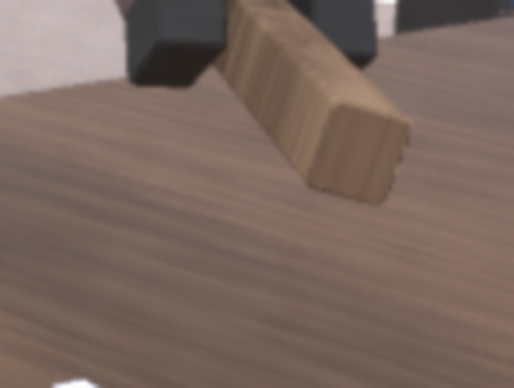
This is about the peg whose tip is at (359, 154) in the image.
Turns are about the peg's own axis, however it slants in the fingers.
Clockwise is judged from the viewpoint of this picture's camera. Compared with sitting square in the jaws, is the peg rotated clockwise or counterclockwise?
clockwise

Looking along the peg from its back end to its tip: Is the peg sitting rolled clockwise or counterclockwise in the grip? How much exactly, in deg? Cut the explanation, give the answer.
10° counterclockwise

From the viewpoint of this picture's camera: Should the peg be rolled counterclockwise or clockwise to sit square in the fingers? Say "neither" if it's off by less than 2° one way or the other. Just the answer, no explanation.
counterclockwise
